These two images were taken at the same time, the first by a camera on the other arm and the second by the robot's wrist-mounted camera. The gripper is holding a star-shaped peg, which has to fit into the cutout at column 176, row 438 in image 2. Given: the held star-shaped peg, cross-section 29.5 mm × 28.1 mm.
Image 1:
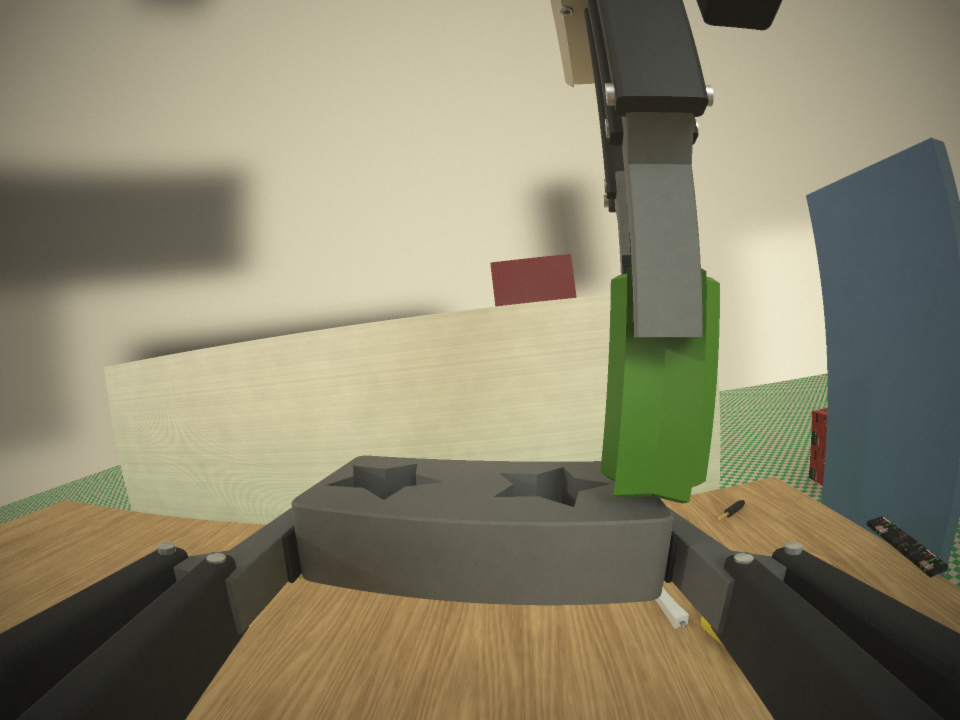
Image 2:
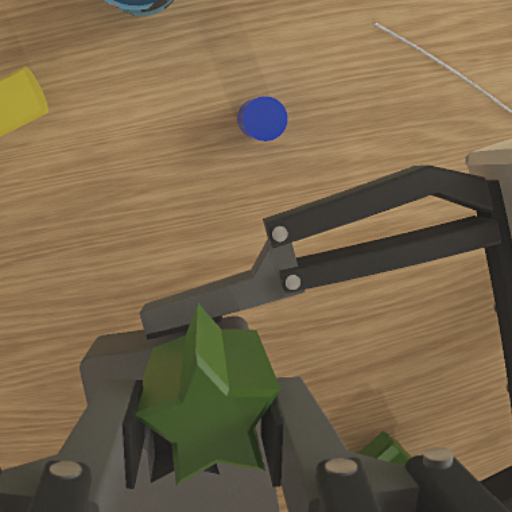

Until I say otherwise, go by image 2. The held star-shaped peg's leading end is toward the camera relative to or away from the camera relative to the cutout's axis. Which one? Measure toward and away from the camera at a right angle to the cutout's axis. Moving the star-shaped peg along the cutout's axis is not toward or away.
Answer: toward
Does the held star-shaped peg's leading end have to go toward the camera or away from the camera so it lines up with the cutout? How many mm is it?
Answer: away, 29.0 mm
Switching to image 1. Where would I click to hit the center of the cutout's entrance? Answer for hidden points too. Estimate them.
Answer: (548, 484)
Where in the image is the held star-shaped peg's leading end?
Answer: (652, 486)
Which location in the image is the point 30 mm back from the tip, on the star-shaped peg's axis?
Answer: (663, 371)
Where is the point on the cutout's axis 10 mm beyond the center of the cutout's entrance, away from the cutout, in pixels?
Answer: (549, 451)
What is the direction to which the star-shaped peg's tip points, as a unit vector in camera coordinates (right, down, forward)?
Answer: [-0.03, 1.00, 0.05]
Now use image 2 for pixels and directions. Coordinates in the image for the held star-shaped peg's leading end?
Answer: (207, 354)
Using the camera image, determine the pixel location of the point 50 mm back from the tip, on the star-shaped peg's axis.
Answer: (209, 418)
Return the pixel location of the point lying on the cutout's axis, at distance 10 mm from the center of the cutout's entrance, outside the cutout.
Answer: (175, 452)
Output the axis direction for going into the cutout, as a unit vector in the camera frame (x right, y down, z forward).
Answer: [0.00, 0.02, 1.00]
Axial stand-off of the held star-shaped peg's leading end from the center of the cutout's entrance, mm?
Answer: 3.4 mm
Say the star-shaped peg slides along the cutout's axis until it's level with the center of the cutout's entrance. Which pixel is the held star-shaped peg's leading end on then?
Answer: (207, 350)
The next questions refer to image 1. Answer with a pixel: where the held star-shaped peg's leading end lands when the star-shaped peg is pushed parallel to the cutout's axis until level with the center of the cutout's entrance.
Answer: (650, 499)
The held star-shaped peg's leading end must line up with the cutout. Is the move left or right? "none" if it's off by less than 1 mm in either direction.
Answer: left
